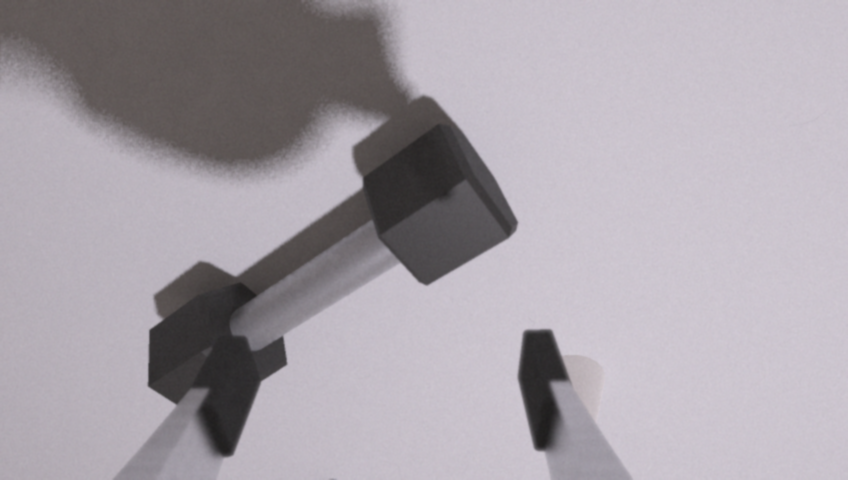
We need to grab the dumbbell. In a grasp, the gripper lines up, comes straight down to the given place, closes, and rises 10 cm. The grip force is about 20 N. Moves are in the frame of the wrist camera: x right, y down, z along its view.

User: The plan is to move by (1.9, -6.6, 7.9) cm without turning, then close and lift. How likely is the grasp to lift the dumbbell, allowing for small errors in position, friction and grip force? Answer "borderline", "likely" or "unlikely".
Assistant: unlikely
